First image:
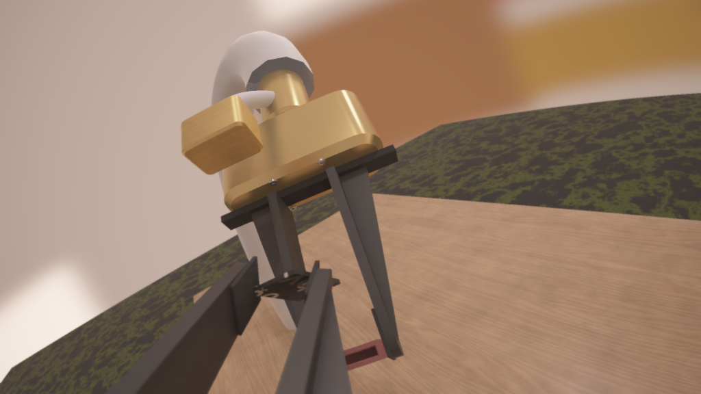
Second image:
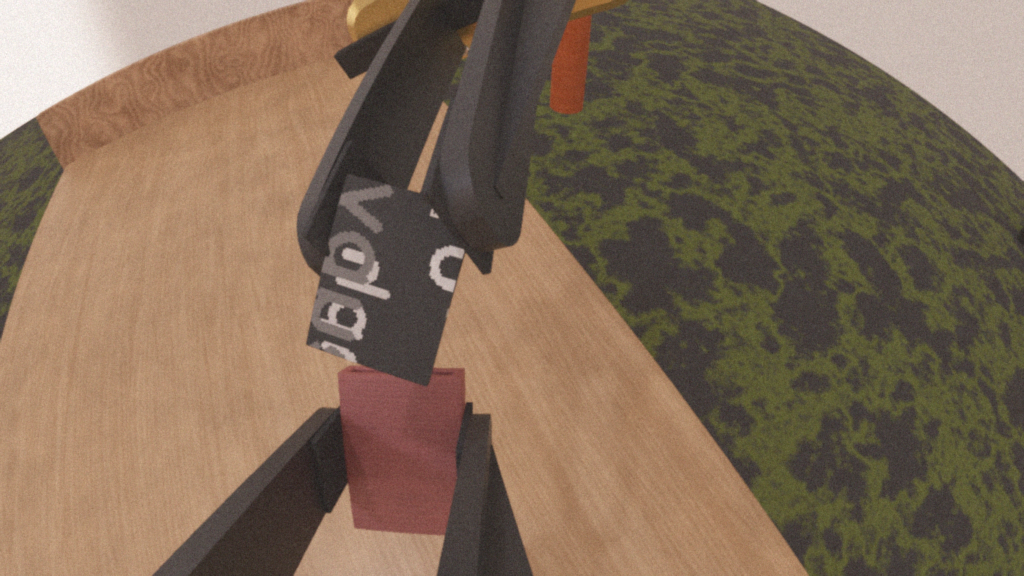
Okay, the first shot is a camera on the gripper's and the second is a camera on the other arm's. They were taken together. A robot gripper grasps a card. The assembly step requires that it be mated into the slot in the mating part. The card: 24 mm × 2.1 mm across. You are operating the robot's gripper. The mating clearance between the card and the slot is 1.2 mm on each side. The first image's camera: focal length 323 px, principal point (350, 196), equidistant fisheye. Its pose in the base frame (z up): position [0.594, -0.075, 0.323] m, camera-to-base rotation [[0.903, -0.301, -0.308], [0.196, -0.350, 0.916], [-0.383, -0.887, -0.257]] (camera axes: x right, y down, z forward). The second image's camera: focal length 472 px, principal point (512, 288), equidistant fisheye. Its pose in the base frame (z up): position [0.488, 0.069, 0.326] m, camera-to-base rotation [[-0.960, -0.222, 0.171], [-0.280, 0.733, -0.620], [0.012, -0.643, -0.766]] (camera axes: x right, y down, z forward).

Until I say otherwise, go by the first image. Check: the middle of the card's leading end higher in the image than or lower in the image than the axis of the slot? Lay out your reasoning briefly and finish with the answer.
Leading end at (318, 291), slot at (349, 359)
Gap along the axis ≈ 9.1 mm
Pushed straight in, it lands at (324, 294)
Its miss has a component of 65.8 px up in the image
Scale that way ≈ 2.1 px/mm
Offset = 65.8 / 2.1 = 31.3 mm
Final answer: Higher

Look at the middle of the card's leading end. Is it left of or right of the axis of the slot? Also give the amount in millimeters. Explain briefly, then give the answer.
Leading end at (318, 291), slot at (349, 359)
Gap along the axis ≈ 9.1 mm
Pushed straight in, it lands at (324, 294)
Its miss has a component of 25.6 px left
Scale that way ≈ 2.1 px/mm
Offset = 25.6 / 2.1 = 12.2 mm
Final answer: Left, 12.2 mm

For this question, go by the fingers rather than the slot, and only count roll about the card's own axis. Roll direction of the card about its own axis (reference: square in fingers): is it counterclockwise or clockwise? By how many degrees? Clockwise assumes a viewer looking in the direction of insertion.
Counterclockwise, 21°

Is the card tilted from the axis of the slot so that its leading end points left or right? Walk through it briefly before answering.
Leading end at (318, 291)
30 mm back along its center line: (274, 282)
If it were straight, that would be at (293, 277)
The difference has a component of 20.6 px left
At about 2.45 px/mm, that's 20.6 / 2.45 = 8.4 mm
Its rear end leans asin(8.4 / 30) = 16° that way, so its leading end points right
Final answer: Right

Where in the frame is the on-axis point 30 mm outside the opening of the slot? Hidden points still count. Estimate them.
(331, 363)

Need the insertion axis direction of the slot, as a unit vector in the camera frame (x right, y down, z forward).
[0.21, 0.43, 0.88]

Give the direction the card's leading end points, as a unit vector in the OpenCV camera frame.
[0.47, 0.34, 0.81]

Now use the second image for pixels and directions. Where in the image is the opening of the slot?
(401, 371)

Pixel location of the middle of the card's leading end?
(365, 364)

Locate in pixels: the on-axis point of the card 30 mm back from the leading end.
(407, 201)

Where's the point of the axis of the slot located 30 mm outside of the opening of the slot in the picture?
(398, 251)

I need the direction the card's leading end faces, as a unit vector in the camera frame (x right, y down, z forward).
[-0.28, 0.95, 0.09]

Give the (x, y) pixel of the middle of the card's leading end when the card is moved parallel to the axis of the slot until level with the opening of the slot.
(368, 412)
